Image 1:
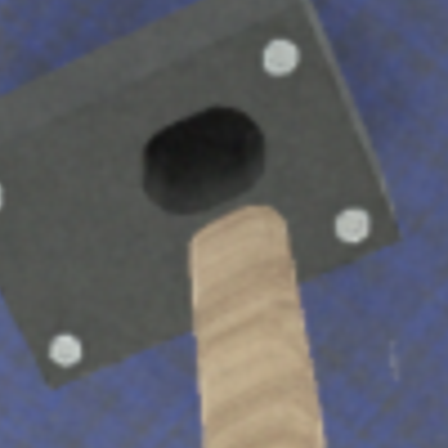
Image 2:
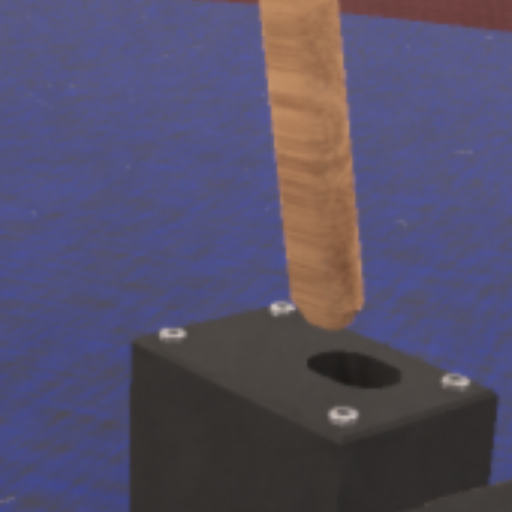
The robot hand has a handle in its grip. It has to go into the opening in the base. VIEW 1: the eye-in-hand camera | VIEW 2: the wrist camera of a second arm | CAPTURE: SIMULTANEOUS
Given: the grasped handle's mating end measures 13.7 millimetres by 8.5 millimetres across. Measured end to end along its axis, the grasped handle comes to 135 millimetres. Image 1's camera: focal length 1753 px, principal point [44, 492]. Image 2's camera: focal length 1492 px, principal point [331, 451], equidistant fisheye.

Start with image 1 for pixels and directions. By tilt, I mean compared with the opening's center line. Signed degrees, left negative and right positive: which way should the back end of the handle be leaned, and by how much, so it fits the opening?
-4°
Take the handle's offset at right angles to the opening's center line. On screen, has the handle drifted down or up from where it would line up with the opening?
Down
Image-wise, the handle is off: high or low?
Low
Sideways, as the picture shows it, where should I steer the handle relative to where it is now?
Further left
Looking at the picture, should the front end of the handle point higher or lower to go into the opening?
lower
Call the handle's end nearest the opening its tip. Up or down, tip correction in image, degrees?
Down 10°
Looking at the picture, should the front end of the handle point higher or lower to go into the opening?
lower
